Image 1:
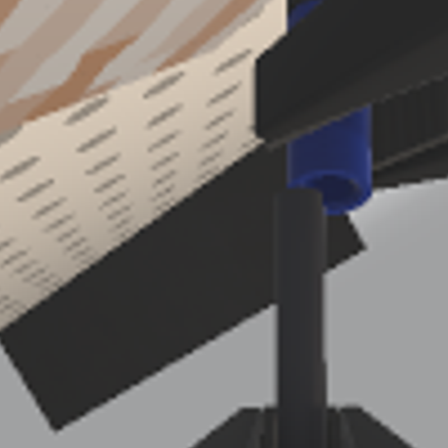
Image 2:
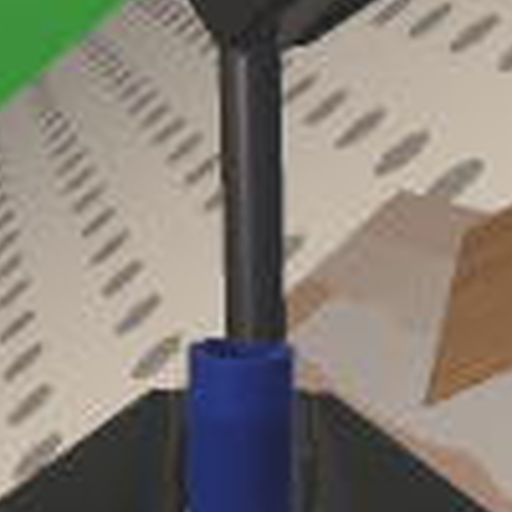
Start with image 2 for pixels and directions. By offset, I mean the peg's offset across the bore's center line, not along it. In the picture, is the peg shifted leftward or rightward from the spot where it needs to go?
It's shifted rightward.
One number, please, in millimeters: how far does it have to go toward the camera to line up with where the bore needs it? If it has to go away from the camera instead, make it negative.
+4.5 mm
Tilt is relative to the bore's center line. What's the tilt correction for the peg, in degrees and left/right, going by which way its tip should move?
2° left
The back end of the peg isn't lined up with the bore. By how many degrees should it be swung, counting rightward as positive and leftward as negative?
+2°
